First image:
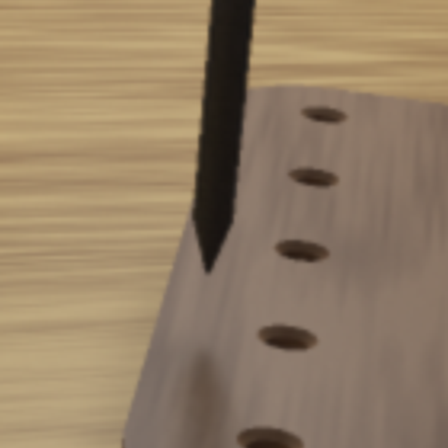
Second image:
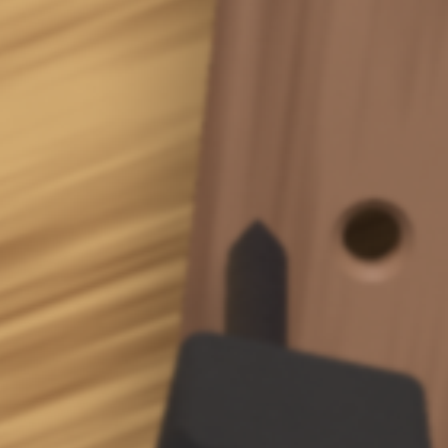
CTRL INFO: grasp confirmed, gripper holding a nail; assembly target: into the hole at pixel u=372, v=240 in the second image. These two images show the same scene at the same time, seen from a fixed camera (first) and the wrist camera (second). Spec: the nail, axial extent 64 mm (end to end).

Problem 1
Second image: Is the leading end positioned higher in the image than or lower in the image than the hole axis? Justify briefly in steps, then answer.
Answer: Leading end at (257, 222), hole at (372, 240)
Gap along the axis ≈ 6.2 mm
Pushed straight in, it lands at (256, 205)
Its miss has a component of 35.9 px toward the top of the picture
Scale that way ≈ 11.32 px/mm
Offset = 35.9 / 11.32 = 3.2 mm
Final answer: higher
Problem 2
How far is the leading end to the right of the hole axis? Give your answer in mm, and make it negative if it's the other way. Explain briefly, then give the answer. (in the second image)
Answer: Leading end at (257, 222), hole at (372, 240)
Gap along the axis ≈ 6.2 mm
Pushed straight in, it lands at (256, 205)
Its miss has a component of 116.7 px left
Scale that way ≈ 11.47 px/mm
Offset = 116.7 / 11.47 = 10.2 mm
Final answer: -10.2
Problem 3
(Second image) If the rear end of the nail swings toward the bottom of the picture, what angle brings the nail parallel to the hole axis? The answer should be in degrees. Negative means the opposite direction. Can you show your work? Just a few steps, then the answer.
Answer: Leading end at (257, 222)
20 mm back along its center line: (255, 330)
If it were straight, that would be at (262, 287)
The difference has a component of 44.5 px toward the bottom of the picture
At about 12.88 px/mm, that's 44.5 / 12.88 = 3.5 mm
Its rear end leans asin(3.5 / 20) = 10° that way, so its leading end points toward the top of the picture
Final answer: -10
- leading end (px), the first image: (207, 272)
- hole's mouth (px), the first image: (287, 337)
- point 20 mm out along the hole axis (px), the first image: (308, 179)
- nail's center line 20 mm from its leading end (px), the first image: (221, 122)
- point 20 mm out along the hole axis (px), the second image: (390, 304)
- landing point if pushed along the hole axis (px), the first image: (202, 319)
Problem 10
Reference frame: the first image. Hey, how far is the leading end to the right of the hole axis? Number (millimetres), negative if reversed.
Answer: -10.4
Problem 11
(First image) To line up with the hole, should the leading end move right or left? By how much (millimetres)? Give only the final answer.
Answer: 10.4 mm right
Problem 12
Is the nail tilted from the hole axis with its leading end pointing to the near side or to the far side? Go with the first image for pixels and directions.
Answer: far side
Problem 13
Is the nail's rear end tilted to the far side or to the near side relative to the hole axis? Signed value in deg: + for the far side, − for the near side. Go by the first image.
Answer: -10
